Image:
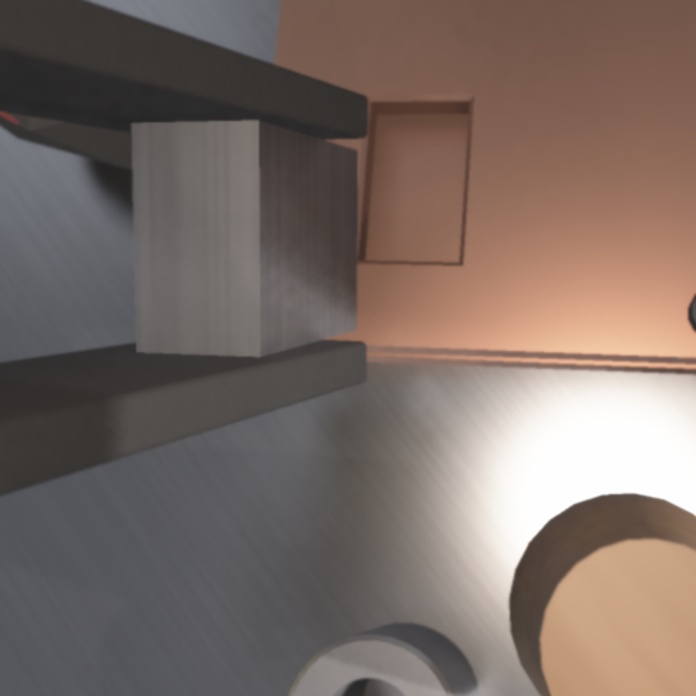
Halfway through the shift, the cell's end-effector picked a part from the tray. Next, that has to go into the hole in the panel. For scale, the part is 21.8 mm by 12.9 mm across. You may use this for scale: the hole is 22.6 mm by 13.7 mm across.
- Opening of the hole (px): [413, 178]
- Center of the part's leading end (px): [307, 240]
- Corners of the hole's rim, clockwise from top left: [369, 99], [469, 98], [458, 261], [356, 258]
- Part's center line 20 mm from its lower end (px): [242, 239]
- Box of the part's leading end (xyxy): [258, 150, 357, 330]
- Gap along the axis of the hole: 11.0 mm
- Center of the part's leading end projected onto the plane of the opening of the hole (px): [329, 264]
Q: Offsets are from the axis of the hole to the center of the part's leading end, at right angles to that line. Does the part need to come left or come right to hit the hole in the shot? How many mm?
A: Right, 11.4 mm
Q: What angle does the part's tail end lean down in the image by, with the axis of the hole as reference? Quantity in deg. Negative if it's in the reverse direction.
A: 16.6
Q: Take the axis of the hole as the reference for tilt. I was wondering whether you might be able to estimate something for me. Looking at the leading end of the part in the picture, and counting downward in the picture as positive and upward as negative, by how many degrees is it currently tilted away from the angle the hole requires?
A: -16.6°
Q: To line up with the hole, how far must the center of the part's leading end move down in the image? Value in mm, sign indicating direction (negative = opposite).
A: -11.4
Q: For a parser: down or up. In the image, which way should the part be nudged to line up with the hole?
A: up
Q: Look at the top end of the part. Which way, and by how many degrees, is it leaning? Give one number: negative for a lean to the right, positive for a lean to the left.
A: +4.5°
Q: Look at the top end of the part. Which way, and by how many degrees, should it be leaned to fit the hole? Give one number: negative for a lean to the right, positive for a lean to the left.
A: -4.5°
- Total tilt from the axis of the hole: 17.2°
